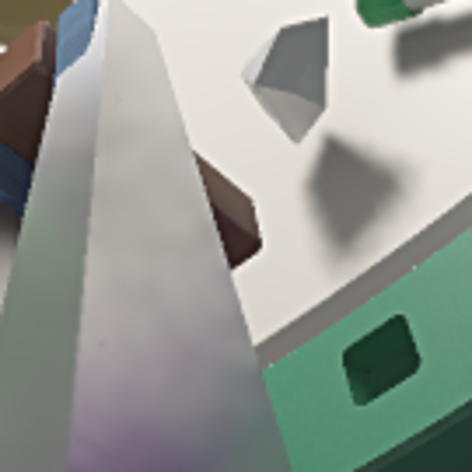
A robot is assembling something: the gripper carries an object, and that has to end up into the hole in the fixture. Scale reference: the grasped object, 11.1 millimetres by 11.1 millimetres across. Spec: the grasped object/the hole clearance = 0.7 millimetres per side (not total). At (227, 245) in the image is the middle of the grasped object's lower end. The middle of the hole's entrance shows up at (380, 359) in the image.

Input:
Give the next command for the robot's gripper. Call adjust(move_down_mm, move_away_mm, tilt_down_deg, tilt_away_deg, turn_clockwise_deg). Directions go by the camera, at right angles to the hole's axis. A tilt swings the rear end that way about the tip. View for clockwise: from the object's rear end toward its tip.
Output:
adjust(0.1, 0.0, 0, 0, 0)
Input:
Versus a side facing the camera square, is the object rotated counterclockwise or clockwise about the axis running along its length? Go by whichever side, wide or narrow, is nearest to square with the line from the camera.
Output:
clockwise
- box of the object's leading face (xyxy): [196, 201, 262, 291]
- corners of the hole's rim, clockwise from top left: (339, 351), (402, 309), (424, 367), (355, 411)
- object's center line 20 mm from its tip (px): (121, 162)
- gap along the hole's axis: 36.4 mm
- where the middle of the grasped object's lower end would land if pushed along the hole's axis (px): (380, 359)
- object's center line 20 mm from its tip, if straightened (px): (121, 162)
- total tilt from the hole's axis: 0°
